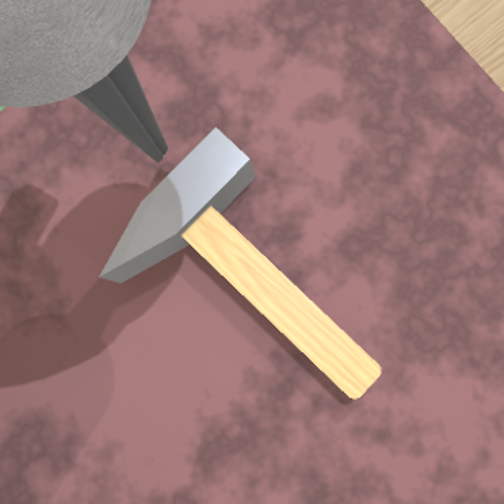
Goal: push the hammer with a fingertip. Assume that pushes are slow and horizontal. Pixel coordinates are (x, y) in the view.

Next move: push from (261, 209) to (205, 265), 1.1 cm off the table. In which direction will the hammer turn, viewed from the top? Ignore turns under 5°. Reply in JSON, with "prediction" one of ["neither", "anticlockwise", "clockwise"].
{"prediction": "clockwise"}
